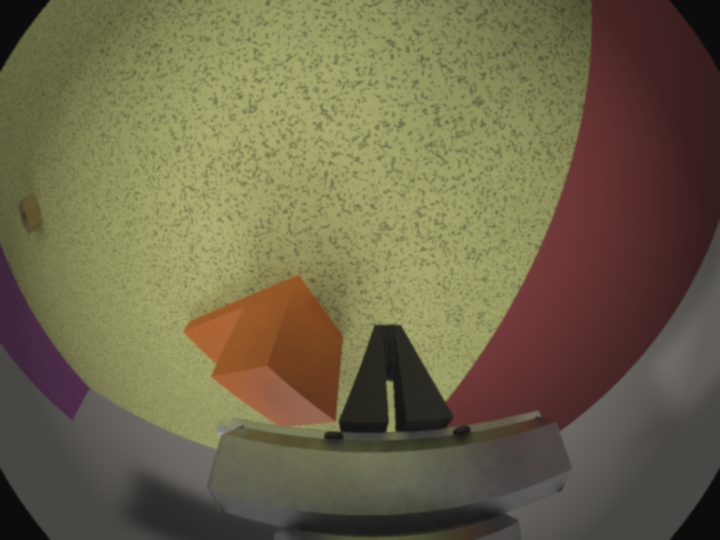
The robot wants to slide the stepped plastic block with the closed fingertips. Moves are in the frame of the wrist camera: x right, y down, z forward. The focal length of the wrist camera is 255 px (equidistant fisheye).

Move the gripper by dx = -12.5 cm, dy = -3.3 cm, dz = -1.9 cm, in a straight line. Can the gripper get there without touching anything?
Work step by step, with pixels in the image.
Path of the gripper's tip: [386, 334] to [125, 257]
Height above the table: 5.0 cm to 5.0 cm
Nothing is in the way.
Answer: Yes
